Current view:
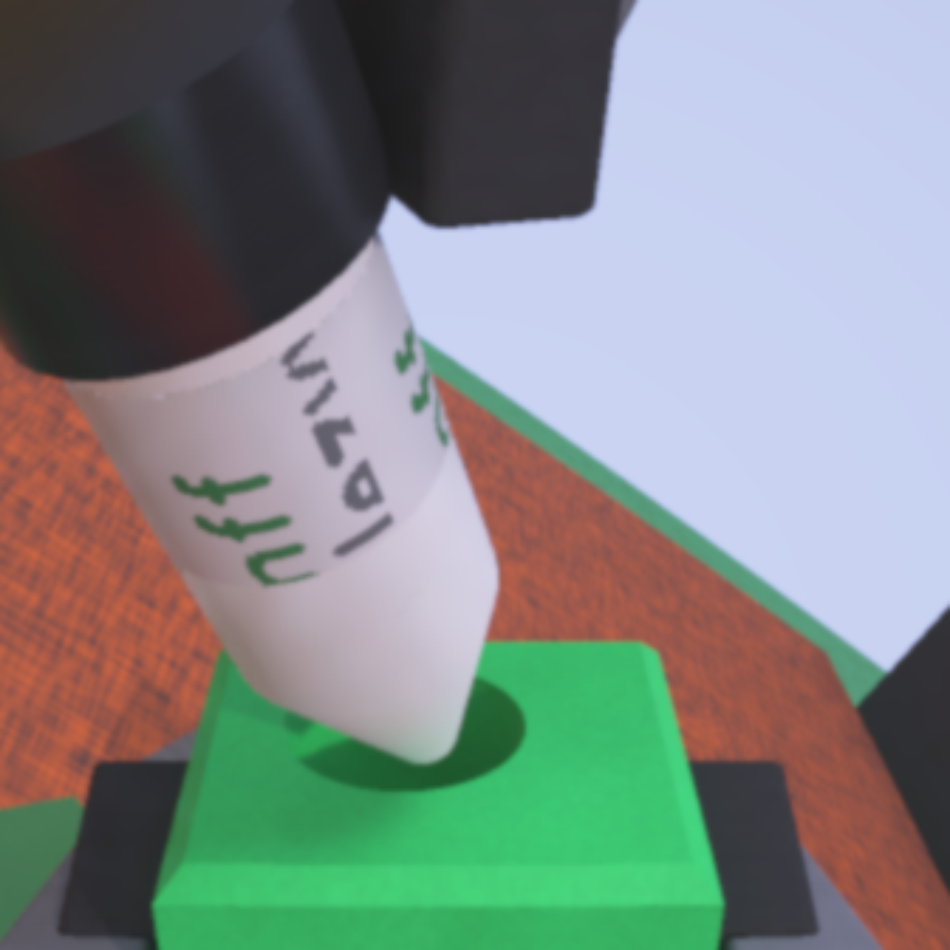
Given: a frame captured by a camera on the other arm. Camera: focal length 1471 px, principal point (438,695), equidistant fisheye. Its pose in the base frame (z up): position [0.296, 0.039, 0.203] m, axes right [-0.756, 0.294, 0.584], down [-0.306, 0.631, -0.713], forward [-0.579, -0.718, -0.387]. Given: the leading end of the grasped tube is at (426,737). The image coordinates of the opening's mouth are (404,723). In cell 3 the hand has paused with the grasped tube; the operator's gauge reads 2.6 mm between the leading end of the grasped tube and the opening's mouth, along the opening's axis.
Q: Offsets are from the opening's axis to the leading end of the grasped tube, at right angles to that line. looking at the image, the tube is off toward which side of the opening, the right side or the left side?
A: the right side
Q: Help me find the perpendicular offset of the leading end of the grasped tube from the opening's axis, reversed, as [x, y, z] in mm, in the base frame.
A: [-0.8, -6.2, -0.9]
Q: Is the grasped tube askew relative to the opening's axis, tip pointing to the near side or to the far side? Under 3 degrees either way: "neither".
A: far side
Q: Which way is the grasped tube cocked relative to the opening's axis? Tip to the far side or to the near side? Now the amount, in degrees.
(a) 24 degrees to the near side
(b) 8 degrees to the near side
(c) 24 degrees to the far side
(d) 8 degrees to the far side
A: c
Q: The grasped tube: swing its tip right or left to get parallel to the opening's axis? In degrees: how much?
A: 15 degrees left
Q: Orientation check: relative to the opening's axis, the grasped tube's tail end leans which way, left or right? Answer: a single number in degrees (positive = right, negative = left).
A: -15
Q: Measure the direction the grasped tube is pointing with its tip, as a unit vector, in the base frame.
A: [-0.82, -0.13, -0.56]
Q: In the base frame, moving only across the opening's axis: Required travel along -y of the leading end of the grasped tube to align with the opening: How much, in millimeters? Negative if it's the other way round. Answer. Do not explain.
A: 6
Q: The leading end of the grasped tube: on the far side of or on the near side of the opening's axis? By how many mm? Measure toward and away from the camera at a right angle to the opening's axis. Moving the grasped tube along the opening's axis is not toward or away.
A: 6 mm to the near side
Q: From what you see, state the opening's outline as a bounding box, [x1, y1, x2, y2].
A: [282, 665, 525, 791]
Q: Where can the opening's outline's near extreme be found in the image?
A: (404,792)
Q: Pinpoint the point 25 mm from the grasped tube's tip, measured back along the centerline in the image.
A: (314,503)
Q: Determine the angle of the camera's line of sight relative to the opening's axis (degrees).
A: 59
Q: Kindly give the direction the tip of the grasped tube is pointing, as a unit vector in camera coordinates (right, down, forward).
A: [0.25, 0.57, 0.78]
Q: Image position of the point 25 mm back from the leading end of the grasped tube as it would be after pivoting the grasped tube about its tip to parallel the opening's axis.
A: (424,402)
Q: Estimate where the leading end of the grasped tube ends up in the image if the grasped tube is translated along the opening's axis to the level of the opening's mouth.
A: (426,767)
